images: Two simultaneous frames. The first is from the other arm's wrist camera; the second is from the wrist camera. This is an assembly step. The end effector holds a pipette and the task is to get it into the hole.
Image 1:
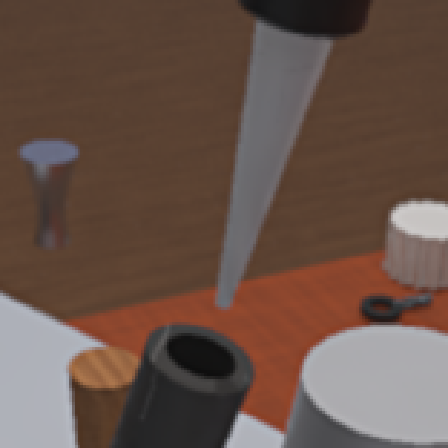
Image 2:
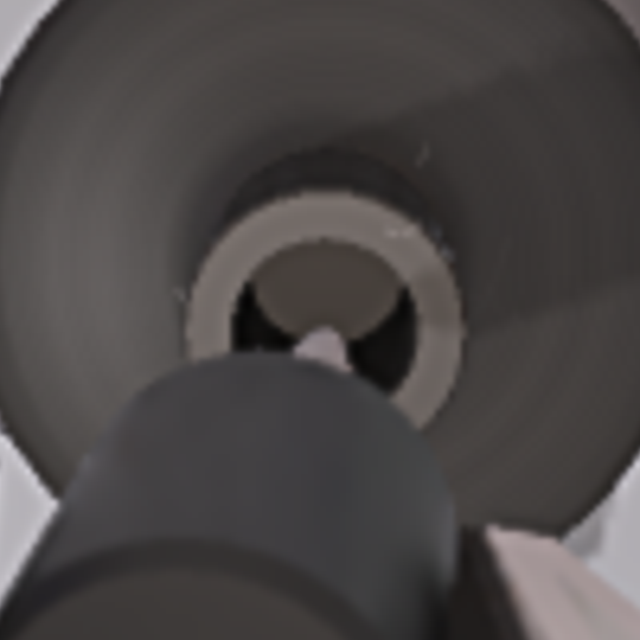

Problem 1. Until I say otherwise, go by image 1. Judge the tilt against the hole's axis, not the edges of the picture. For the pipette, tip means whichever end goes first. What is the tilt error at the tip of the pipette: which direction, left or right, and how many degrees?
Right, 5.4°
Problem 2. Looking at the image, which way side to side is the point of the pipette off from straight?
Right
